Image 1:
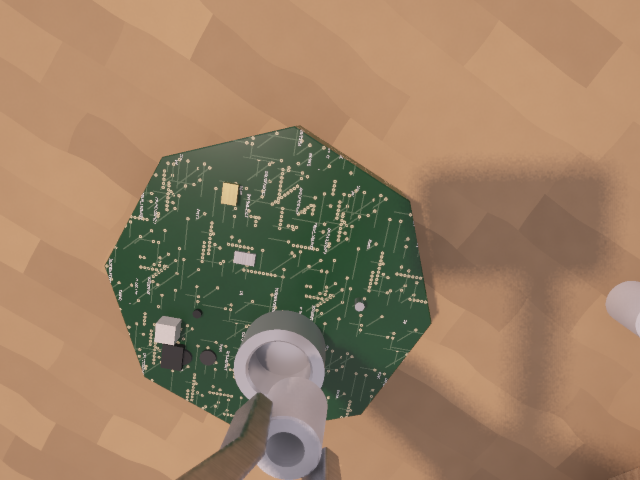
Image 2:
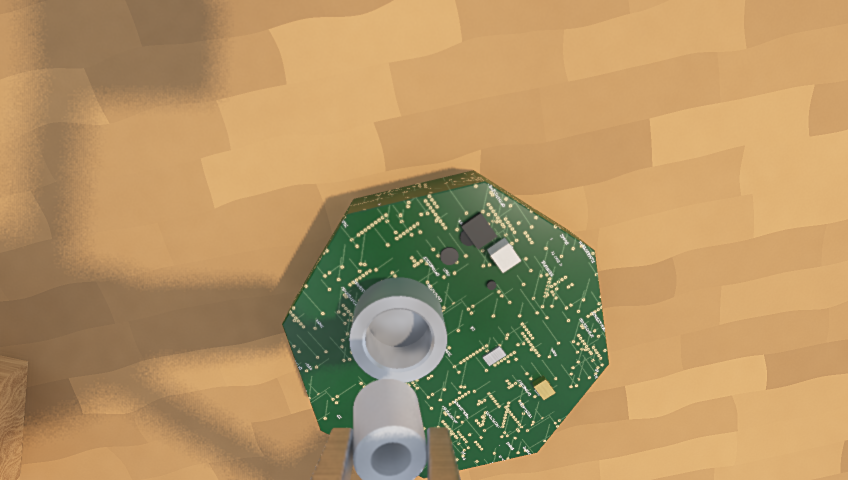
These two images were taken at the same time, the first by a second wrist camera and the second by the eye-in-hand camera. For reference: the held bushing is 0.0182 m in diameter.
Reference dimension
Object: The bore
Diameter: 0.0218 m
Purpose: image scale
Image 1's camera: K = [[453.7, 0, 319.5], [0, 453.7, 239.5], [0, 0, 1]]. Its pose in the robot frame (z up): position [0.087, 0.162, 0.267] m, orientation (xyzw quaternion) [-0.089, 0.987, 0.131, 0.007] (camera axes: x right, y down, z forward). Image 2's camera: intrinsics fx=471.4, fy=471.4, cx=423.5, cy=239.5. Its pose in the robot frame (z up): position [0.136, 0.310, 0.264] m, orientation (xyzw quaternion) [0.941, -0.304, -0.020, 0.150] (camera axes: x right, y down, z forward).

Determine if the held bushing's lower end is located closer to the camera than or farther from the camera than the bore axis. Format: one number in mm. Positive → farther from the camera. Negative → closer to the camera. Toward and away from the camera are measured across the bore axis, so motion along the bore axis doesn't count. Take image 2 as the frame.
8
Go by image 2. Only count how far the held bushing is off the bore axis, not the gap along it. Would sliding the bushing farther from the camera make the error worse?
Yes
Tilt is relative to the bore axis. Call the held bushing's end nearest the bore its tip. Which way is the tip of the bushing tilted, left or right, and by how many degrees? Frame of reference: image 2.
Left, 5 degrees
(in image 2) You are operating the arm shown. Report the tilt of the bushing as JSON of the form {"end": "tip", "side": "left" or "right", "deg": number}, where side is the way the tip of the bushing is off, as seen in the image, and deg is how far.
{"end": "tip", "side": "left", "deg": 5}
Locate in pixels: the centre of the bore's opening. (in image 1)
(278, 371)
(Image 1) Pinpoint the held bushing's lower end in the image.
(296, 405)
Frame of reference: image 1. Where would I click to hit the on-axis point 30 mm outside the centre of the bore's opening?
(265, 428)
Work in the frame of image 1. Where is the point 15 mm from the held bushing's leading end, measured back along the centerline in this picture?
(288, 437)
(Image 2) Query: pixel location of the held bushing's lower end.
(386, 406)
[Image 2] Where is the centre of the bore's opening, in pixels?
(398, 340)
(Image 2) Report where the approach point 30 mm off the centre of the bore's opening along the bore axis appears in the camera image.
(398, 397)
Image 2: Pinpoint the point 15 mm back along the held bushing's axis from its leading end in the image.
(389, 444)
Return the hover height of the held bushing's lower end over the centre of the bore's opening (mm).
23
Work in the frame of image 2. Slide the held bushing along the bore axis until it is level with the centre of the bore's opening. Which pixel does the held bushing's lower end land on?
(387, 362)
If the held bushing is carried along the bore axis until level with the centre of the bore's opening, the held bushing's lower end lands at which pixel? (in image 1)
(302, 364)
